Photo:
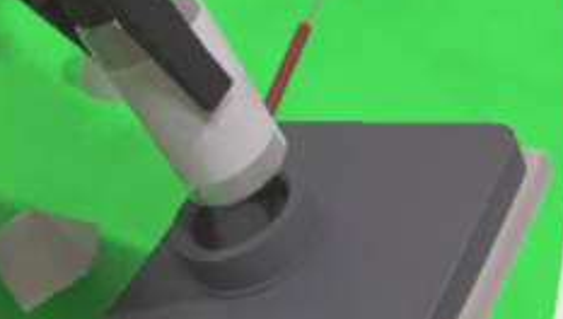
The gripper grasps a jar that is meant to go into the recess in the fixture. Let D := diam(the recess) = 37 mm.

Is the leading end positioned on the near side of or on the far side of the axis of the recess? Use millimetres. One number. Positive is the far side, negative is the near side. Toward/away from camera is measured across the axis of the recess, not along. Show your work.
Leading end at [239, 171], recess at [235, 206]
Gap along the axis ≈ 20.3 mm
Pushed straight in, it lands at [266, 216]
Its miss has a component of 24.7 px to the near side
Scale that way ≈ 1.73 px/mm
Offset = 24.7 / 1.73 = 14.3 mm
Final answer: -14.3

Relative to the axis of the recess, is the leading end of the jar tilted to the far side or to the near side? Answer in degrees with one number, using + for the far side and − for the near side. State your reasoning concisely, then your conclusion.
Leading end at [239, 171]
20 mm back along its center line: [209, 124]
If it were straight, that would be at [210, 124]
The difference has a component of 1.0 px to the far side
At about 1.62 px/mm, that's 1.0 / 1.62 = 0.6 mm
Its tail end leans asin(0.6 / 20) = 2° that way, so its leading end points to the near side
Final answer: -2

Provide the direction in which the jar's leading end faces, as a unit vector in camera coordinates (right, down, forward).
[0.53, 0.71, 0.46]
